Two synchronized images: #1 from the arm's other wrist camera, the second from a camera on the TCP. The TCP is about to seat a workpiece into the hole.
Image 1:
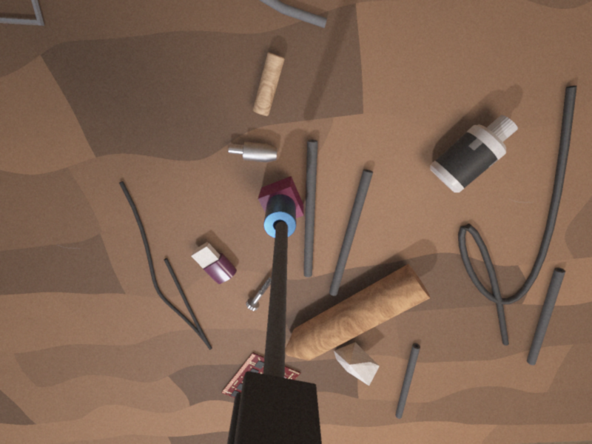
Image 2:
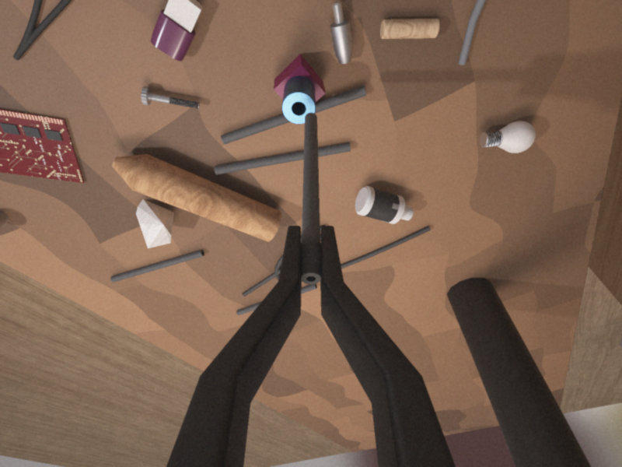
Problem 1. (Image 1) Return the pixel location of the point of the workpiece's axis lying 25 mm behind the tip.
[280, 253]

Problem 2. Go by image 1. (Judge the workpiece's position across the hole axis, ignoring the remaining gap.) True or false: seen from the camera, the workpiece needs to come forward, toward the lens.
False

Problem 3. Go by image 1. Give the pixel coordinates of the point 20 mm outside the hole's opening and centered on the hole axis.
[278, 244]

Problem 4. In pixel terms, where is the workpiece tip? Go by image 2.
[310, 118]

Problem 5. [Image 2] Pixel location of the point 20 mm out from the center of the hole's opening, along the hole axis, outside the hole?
[297, 125]

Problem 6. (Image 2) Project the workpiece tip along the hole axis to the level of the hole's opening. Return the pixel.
[310, 107]

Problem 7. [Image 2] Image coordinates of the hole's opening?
[298, 108]

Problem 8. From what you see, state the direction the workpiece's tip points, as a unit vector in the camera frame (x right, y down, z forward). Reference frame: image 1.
[-0.01, -0.53, 0.85]

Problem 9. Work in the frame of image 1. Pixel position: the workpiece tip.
[281, 227]

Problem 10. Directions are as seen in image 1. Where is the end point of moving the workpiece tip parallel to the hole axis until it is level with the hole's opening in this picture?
[282, 215]

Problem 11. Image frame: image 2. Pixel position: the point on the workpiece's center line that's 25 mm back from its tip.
[310, 141]

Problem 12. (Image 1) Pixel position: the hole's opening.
[279, 225]

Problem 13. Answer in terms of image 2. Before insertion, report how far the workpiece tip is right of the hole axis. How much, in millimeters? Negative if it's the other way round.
+7

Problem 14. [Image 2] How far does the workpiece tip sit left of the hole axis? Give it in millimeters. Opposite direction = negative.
-7
